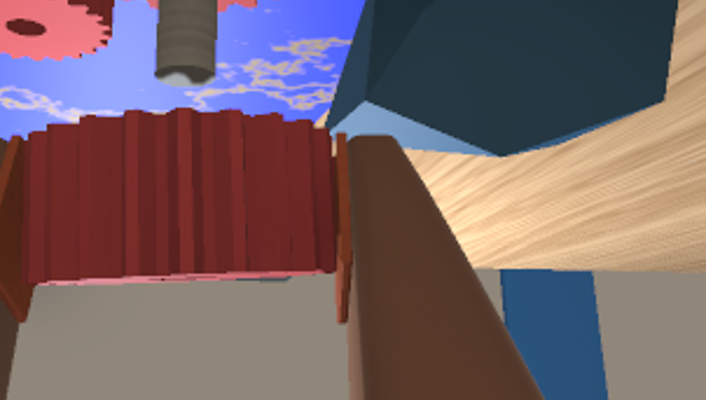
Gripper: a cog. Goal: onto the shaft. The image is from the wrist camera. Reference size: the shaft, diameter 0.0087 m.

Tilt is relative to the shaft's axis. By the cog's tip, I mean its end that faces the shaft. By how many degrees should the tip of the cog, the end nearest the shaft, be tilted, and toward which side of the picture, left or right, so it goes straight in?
3° to the right
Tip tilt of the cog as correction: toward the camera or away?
As correction, the tip should be tilted 6° away from the camera.
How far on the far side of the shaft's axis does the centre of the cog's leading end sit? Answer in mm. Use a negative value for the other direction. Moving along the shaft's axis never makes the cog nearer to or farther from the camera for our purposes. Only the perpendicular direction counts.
-0.4
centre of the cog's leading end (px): [182, 143]
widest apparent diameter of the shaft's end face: 61 px
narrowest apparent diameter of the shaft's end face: 23 px
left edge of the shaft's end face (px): [154, 75]
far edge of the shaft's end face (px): [185, 87]
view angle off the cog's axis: 79 deg
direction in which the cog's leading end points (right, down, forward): [-0.04, -0.98, 0.19]
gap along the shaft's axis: 10.1 mm
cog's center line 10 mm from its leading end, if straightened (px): [179, 214]
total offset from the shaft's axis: 0.4 mm
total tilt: 6 deg
